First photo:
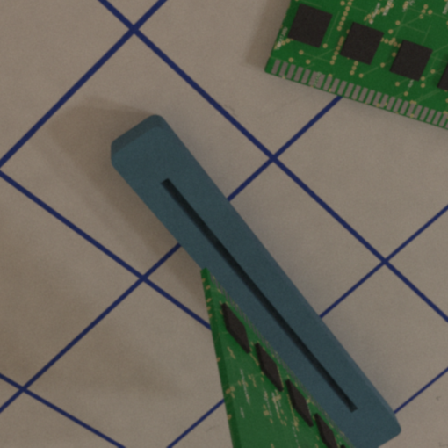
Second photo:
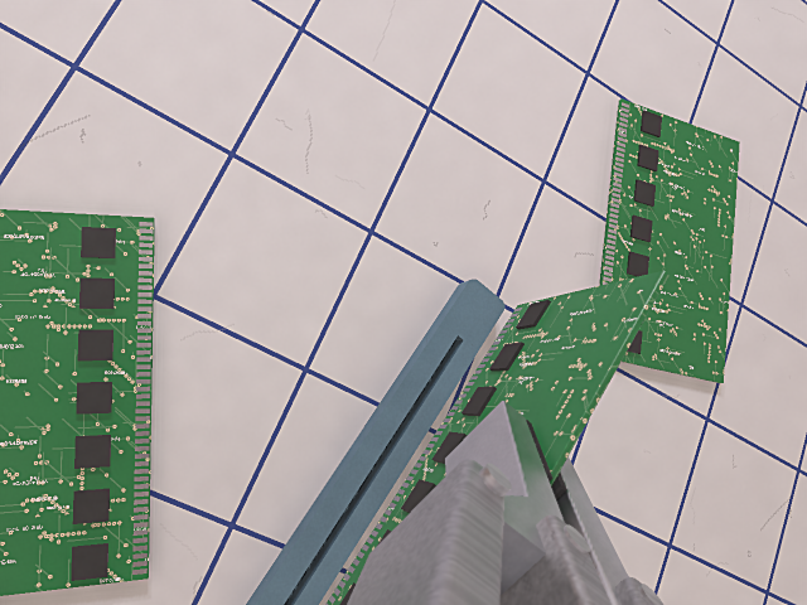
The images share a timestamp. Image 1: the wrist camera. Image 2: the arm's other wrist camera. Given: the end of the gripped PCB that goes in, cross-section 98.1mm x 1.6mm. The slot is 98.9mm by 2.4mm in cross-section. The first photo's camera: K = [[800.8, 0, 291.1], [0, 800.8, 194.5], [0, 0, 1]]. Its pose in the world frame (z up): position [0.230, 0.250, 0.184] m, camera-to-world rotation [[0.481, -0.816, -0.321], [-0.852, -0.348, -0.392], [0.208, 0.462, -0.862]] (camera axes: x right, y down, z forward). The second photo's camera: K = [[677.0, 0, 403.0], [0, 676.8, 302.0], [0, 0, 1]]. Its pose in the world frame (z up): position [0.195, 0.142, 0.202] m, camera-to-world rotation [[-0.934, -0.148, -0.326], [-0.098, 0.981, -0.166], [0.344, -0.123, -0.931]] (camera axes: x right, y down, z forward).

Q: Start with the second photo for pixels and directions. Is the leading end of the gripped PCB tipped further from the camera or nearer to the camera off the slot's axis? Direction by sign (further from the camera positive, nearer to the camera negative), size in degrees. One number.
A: -2
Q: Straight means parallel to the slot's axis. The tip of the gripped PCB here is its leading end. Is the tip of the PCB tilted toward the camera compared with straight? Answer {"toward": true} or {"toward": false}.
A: {"toward": true}
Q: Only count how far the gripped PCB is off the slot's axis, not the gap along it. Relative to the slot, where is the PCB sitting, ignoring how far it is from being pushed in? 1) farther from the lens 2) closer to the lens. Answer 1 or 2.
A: 1
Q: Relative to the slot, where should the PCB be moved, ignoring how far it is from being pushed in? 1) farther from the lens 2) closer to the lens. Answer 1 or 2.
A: 2
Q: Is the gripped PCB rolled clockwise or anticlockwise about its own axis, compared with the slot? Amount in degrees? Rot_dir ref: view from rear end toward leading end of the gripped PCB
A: 1° clockwise
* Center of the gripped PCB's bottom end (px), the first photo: (307, 394)
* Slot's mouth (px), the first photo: (270, 308)
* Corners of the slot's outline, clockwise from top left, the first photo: (164, 188), (172, 183), (355, 405), (348, 409)
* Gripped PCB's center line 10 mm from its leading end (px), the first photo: (316, 423)
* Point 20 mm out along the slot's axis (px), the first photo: (284, 354)
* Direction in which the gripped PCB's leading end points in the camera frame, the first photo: [-0.20, -0.49, 0.85]
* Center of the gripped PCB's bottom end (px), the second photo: (427, 450)
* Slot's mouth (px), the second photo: (374, 472)
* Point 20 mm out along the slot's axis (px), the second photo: (396, 480)
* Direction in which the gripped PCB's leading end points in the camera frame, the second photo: [-0.37, 0.13, 0.92]
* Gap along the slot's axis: 0.0253 m
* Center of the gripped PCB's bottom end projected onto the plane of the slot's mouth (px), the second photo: (395, 443)
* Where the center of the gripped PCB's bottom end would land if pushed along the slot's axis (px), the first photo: (287, 333)
